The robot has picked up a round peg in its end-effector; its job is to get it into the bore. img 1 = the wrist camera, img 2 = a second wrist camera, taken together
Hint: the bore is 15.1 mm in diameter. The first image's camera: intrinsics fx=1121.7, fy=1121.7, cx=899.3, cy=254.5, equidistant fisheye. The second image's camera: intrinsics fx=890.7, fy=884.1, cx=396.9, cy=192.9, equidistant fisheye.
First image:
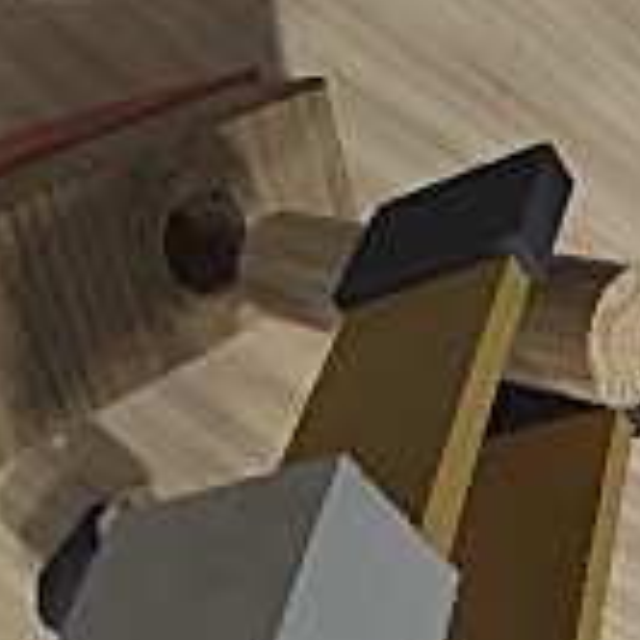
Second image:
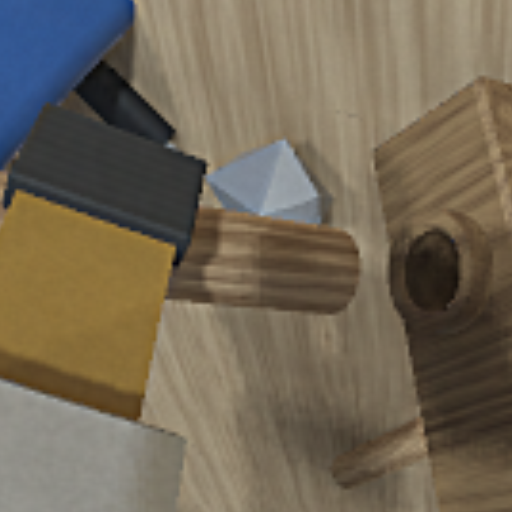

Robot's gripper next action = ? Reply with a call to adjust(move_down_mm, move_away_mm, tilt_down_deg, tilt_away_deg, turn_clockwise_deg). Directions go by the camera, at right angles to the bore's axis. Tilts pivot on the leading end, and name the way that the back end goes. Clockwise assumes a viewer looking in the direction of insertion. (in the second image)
adjust(-1.2, 1.8, 2, 3, 0)
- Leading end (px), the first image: (281,264)
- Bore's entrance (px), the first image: (209,242)
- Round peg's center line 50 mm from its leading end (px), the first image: (562,323)
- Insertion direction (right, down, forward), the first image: [-0.90, -0.06, 0.43]
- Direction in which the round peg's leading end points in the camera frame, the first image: [-0.91, -0.11, 0.39]
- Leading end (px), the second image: (331,271)
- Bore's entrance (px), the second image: (427,270)
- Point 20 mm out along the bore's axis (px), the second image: (337,264)
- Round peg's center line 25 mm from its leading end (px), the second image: (198,254)
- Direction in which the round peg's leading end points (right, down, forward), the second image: [0.72, 0.15, 0.68]
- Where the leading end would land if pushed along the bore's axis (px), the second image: (434,277)
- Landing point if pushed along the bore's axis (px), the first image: (202,254)
